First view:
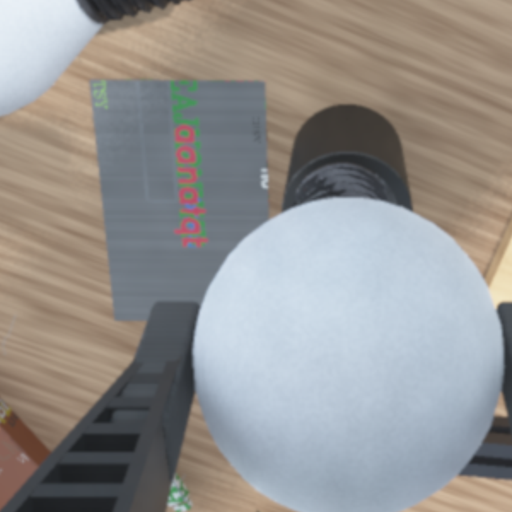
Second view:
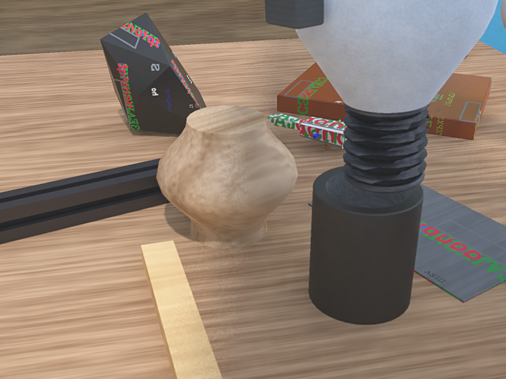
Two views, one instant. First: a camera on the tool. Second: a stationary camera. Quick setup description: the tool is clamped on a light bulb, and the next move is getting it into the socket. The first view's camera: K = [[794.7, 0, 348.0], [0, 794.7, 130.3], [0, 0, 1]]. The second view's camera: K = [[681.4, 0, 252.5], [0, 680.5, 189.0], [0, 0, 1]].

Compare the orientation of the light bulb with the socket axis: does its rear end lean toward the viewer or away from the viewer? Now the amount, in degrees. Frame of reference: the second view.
1° away
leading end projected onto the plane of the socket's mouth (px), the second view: x=382, y=192
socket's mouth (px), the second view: x=367, y=187

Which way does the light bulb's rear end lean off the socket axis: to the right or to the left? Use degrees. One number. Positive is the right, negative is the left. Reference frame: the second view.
-3
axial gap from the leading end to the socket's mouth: 5.7 mm
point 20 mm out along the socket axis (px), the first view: x=346, y=248
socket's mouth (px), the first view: x=347, y=213

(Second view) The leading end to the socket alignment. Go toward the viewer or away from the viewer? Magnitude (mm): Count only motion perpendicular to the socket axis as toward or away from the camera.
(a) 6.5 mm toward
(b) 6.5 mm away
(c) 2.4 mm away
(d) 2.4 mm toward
c

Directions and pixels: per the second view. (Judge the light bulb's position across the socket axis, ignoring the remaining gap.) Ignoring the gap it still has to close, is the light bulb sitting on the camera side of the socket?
Yes
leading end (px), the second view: x=383, y=176
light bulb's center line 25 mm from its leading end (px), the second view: x=386, y=101
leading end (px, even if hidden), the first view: x=341, y=205
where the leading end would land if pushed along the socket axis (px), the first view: x=341, y=196
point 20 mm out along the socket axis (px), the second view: x=372, y=130
